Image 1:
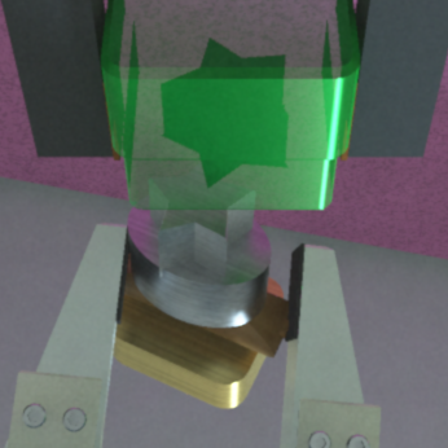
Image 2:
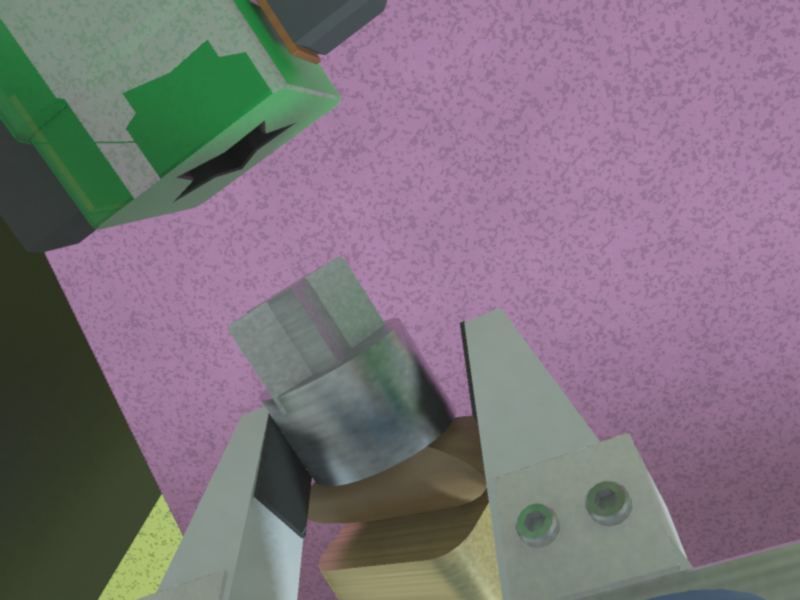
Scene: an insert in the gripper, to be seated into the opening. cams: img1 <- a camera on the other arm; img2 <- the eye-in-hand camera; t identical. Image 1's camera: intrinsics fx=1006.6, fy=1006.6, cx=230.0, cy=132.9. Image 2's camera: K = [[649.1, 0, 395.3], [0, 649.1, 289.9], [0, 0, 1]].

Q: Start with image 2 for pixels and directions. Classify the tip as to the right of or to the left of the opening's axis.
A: Left
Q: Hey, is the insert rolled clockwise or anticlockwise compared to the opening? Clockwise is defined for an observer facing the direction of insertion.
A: Anticlockwise
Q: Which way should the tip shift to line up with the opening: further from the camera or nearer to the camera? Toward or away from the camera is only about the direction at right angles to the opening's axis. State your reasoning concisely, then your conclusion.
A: Image 2: tip at (283, 290), opening at (231, 159)
Image 1: tip at (199, 197), opening at (230, 135)
Let g be the gap along the axis, d the offset away from image 2's camera, and s the offset to the right in image 2
s ≈ -5.0 mm
In image 2 it looks 21.9 mm out along the axis: 0.98 g + 0.19 d = 21.9
In image 1 it looks 12.4 mm out along the axis: 0.64 g - 0.71 d - 0.29 s = 12.4
Solving: g = 21.6 mm, d = 4.0 mm
Answer: Nearer
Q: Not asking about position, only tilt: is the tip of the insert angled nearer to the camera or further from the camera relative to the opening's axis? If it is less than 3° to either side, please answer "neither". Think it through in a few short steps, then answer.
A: Tip at (283, 290)
50 mm back along its center line: (438, 532)
If it were straight, that would be at (446, 529)
The difference has a component of 2.0 px further from the camera
At about 2.58 px/mm, that's 2.0 / 2.58 = 0.8 mm
Its tail end leans asin(0.8 / 50) = 1° that way, so its tip points nearer to the camera
Answer: neither
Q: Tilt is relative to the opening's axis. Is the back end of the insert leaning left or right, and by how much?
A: Left, 2°
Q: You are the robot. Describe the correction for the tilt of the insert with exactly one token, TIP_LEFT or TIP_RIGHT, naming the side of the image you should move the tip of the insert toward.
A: TIP_LEFT
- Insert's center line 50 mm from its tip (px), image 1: (197, 322)
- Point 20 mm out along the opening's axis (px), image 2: (303, 265)
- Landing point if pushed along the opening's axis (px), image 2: (207, 180)
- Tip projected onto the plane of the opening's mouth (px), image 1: (196, 127)
